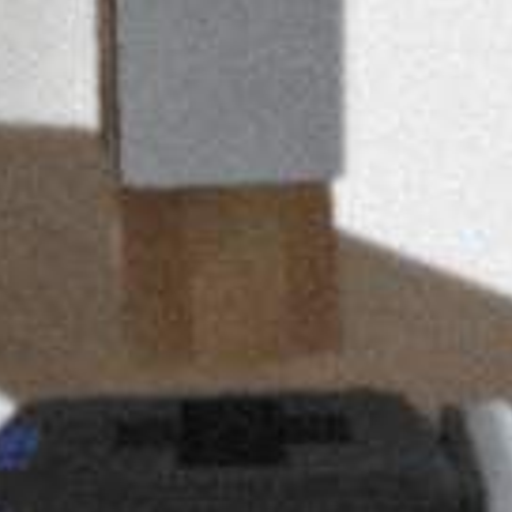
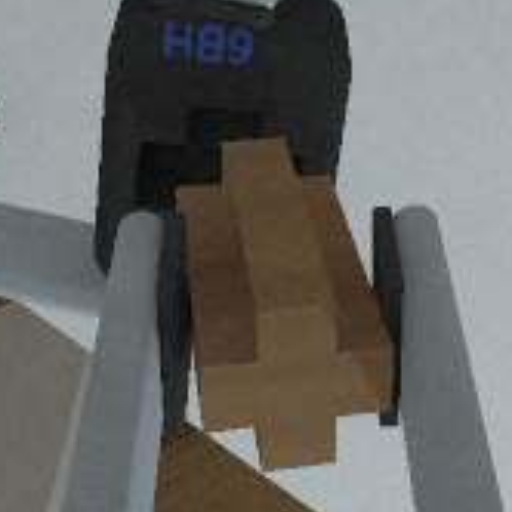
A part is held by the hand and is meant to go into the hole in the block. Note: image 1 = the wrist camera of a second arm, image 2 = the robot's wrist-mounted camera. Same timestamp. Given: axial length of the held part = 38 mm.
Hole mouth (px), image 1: (231, 430)
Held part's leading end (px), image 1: (231, 355)
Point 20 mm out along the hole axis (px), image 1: (227, 207)
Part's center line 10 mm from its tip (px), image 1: (224, 246)
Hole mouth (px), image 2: (218, 181)
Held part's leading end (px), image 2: (254, 208)
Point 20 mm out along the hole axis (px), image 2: (212, 266)
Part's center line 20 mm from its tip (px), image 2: (275, 293)
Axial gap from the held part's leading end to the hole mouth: 5.7 mm
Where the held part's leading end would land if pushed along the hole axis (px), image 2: (254, 186)
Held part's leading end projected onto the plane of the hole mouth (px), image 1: (232, 416)
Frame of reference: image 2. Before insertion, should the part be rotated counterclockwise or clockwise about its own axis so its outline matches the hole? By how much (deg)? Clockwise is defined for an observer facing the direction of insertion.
7° clockwise
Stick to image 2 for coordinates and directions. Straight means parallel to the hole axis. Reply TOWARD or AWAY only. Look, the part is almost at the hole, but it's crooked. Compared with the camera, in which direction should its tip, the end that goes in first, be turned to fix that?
TOWARD
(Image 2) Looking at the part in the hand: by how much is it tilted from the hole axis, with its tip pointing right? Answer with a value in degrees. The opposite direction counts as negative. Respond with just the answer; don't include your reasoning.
-7
